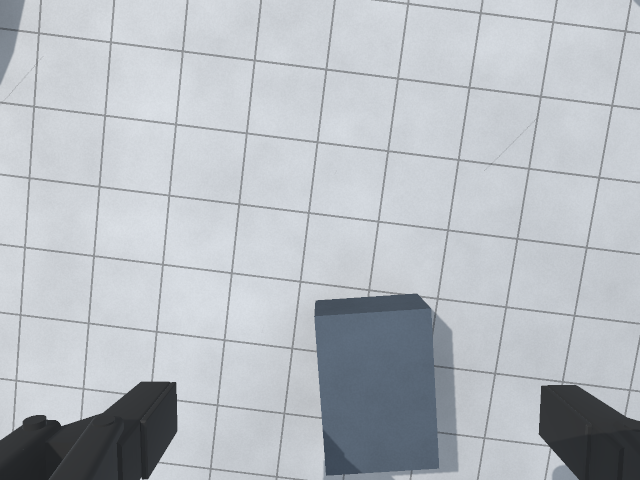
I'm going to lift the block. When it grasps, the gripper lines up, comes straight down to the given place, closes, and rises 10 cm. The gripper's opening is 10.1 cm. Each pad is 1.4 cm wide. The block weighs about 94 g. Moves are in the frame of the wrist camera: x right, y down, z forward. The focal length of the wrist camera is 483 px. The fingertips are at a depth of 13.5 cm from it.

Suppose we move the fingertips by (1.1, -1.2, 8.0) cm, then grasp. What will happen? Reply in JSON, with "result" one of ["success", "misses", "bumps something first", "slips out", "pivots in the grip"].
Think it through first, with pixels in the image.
Open fingertips: (255, 318) and (482, 319)
Their height above the table: 1.8 cm
Way in: clear.
The fingers overlap it by 1.3 cm from their tips.
Width at the pads: 4.9 cm
Once gripped, the pads press on it head-on.
Weight: about 94 g
Center of mass: (373, 379), 3.1 cm horizontally from the middle of where it's gripped
The pads can hold that.
Answer: {"result": "success"}

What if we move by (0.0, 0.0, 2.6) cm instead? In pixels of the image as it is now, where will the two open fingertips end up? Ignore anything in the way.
(200, 379) and (504, 382)

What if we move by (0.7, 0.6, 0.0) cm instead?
(203, 429) and (565, 432)

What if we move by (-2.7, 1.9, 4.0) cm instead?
(136, 420) and (414, 423)

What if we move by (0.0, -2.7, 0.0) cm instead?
(177, 309) and (539, 311)

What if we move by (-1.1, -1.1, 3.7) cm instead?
(177, 341) and (461, 343)

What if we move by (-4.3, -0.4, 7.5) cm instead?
(129, 336) and (361, 338)

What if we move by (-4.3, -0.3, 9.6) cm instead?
(146, 331) and (357, 333)

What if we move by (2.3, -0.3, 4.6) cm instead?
(273, 356) and (544, 358)
